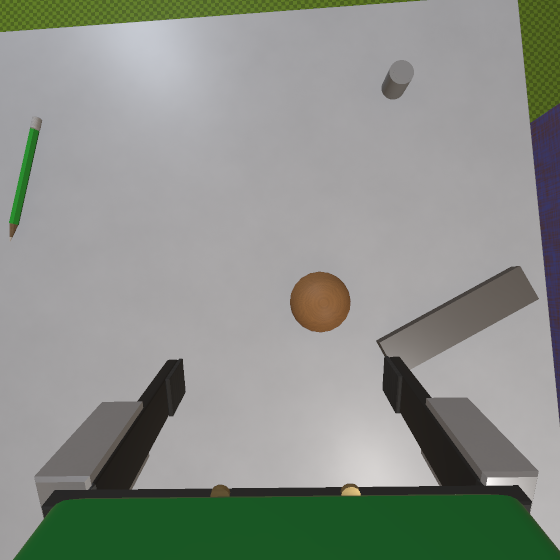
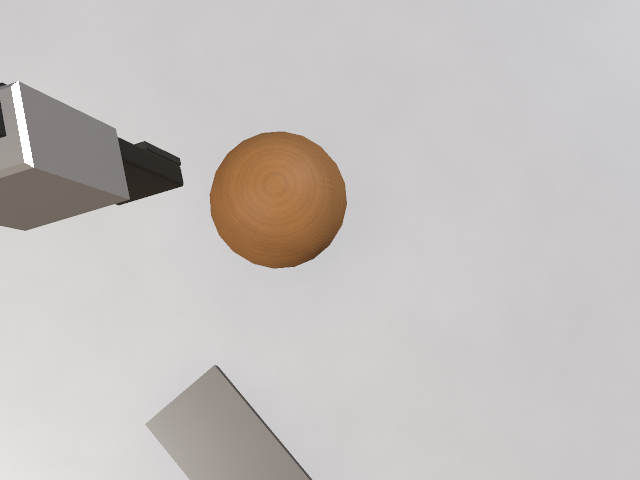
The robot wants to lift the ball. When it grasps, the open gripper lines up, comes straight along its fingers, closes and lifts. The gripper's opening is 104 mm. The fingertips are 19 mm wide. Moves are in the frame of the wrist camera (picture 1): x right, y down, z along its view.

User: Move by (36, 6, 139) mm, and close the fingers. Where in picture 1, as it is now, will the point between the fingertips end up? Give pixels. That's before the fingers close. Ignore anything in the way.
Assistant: (319, 337)

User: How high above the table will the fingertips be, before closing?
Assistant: 30 mm

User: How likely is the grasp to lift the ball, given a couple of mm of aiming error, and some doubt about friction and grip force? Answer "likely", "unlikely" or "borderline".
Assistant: unlikely

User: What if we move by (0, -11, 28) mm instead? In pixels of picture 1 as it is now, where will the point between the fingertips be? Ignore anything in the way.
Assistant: (283, 343)

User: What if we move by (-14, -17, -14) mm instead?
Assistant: (254, 347)
